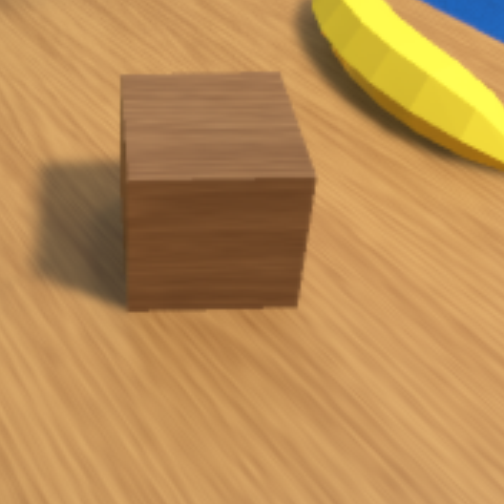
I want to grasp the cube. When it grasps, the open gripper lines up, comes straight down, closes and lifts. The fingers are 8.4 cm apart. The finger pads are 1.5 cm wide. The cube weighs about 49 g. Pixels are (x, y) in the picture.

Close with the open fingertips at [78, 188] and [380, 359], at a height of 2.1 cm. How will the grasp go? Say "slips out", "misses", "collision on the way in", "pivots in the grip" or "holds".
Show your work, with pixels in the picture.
Way in: clear.
The fingers overlap it by 2.2 cm from their tips.
They meet a corner or a slope.
That's too steep for friction to hold.
Answer: slips out
